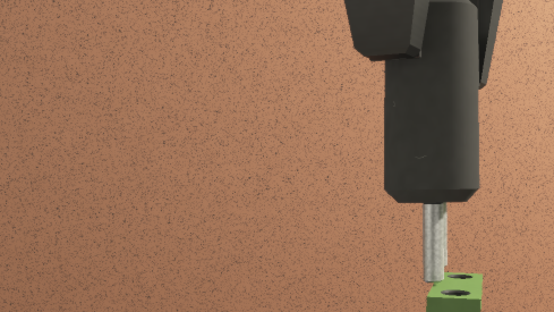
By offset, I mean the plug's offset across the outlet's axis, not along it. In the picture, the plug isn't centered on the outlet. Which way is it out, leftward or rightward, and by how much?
Leftward, 4.9 mm
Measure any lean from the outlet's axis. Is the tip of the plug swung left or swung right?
It's swung right.
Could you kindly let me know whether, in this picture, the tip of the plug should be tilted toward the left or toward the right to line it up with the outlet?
The tip should be tilted toward the left.
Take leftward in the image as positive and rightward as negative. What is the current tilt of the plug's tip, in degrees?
-3°
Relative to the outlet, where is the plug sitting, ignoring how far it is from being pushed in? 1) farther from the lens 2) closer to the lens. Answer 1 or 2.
1
